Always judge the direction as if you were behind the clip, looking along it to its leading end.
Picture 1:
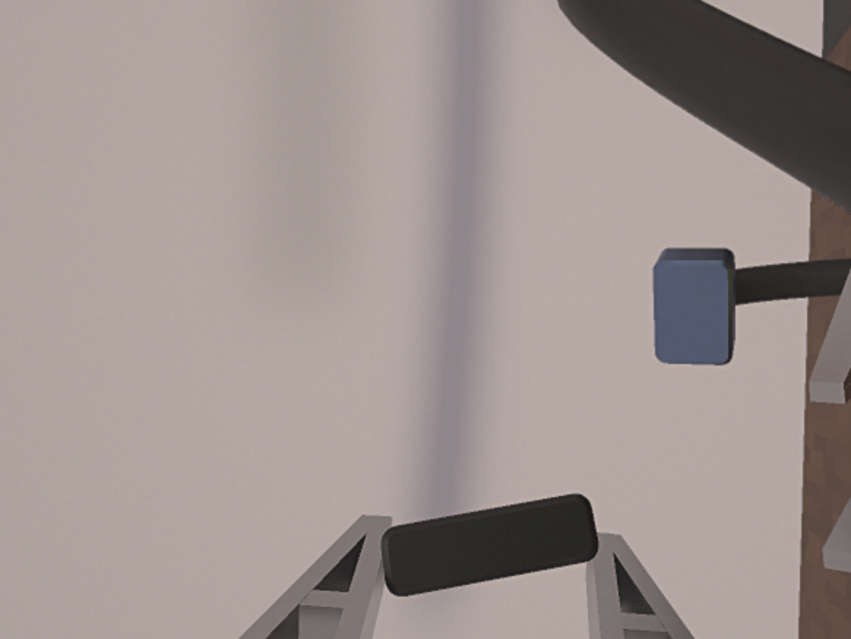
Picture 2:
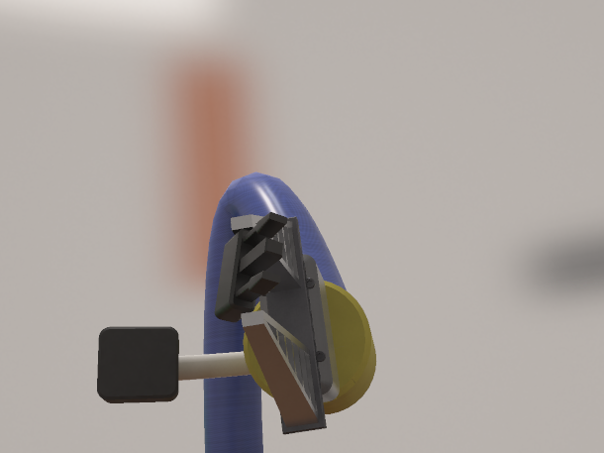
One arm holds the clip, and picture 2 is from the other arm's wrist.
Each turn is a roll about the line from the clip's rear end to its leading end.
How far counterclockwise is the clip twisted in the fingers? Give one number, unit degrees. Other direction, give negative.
14
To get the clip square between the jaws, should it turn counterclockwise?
no
